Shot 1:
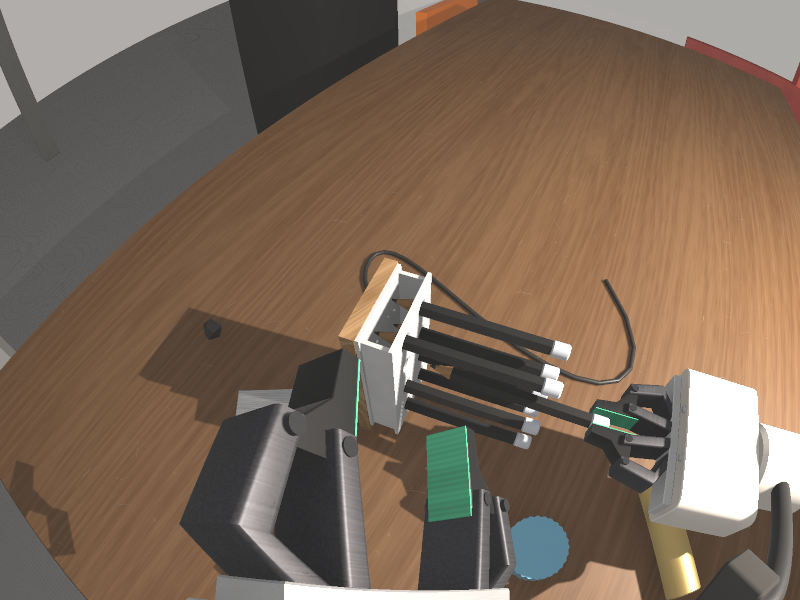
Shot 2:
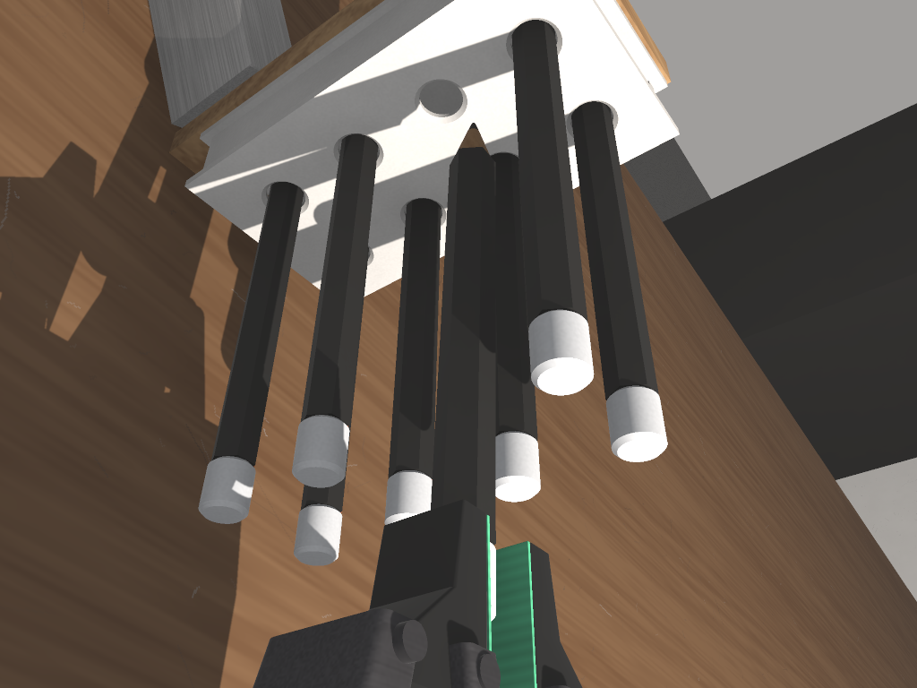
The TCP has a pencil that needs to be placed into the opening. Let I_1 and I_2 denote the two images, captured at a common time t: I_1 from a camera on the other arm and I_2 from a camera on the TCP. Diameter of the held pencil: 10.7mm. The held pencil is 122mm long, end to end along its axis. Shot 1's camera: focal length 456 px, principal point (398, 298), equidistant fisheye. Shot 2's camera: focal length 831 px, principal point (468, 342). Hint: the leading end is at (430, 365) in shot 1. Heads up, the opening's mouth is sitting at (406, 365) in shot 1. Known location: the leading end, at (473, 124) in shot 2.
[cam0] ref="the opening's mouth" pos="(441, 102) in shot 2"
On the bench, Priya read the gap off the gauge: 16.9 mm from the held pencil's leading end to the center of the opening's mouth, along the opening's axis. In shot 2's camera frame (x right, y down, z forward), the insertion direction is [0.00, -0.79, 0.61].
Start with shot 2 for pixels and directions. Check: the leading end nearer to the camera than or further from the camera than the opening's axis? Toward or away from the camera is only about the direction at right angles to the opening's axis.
Nearer
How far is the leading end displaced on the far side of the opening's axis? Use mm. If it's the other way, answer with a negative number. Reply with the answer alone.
-6.0
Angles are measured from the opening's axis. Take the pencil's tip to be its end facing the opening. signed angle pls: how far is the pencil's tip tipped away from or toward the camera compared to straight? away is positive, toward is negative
+2°
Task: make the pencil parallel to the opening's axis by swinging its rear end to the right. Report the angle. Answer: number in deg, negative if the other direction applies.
+1
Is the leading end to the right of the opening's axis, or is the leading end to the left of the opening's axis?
Right
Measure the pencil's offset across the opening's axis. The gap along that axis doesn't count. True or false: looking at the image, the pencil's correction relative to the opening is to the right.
False
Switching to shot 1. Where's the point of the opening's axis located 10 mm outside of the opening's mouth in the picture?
(420, 370)
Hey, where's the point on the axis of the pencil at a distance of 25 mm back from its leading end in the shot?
(466, 378)
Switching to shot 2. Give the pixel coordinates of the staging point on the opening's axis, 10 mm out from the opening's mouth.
(440, 126)
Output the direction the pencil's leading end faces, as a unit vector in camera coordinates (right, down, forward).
[0.02, -0.77, 0.64]
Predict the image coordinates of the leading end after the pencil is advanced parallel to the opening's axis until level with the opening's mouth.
(473, 82)
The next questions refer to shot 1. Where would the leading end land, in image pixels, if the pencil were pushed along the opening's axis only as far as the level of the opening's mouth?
(406, 357)
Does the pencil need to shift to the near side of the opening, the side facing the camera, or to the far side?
far
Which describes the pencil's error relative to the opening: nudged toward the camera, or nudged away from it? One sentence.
It's nudged toward the camera.
